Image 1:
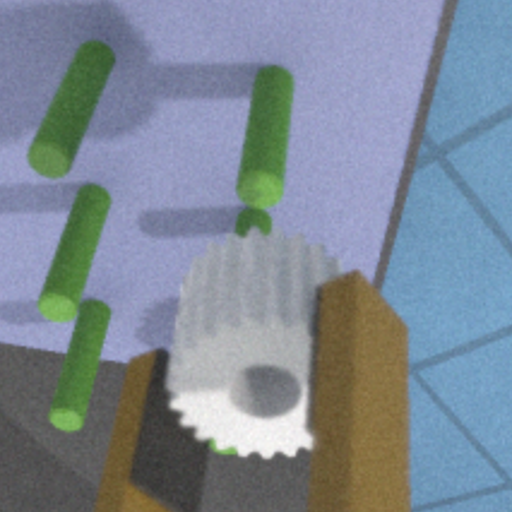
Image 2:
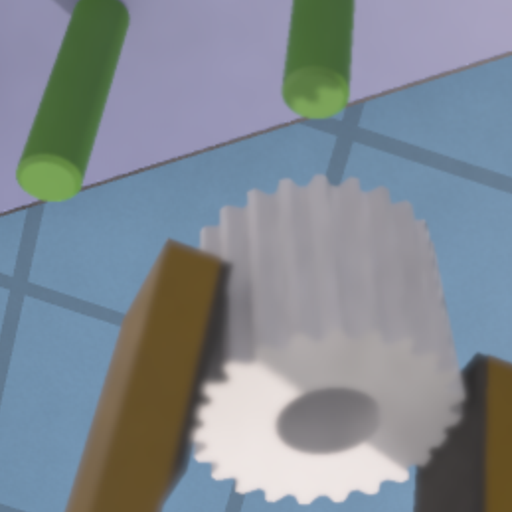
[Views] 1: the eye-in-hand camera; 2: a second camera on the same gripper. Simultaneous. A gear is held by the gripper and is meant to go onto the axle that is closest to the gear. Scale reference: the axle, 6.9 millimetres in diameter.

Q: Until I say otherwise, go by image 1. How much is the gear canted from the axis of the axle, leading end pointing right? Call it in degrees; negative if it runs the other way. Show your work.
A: Leading end at (267, 298)
10 mm back along its center line: (265, 350)
If it were straight, that would be at (261, 357)
The difference has a component of 3.3 px right
At about 8.46 px/mm, that's 3.3 / 8.46 = 0.4 mm
Its tail end leans asin(0.4 / 10) = 2° that way, so its leading end points left
Answer: -2

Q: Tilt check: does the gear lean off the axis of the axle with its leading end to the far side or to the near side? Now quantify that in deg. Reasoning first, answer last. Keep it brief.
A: If it were straight, the gear would be seen about 45° from end-on
It's seen about 38° from end-on
Its tail end leans 45 - 38 = 7° to the near side, so its leading end points to the far side
Answer: 7° to the far side

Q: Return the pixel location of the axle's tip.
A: (259, 192)

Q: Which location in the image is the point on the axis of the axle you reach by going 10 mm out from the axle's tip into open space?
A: (253, 238)

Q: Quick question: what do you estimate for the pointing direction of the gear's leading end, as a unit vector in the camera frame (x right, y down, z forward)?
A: [-0.06, -0.49, 0.87]

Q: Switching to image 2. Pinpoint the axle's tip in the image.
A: (315, 96)

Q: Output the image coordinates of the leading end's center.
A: (313, 266)

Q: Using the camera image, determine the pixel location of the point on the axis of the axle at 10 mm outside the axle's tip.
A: (309, 162)

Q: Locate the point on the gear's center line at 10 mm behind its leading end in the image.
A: (322, 352)

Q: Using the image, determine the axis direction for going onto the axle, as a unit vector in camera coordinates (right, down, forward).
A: [-0.04, -0.62, 0.78]

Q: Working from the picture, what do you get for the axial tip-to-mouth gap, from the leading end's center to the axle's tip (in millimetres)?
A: 21.0

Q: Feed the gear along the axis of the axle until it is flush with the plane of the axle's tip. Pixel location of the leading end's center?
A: (325, 116)

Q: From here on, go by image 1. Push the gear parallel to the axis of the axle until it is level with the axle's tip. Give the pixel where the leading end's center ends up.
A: (278, 196)

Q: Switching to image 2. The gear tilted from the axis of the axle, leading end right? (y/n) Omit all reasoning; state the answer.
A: no
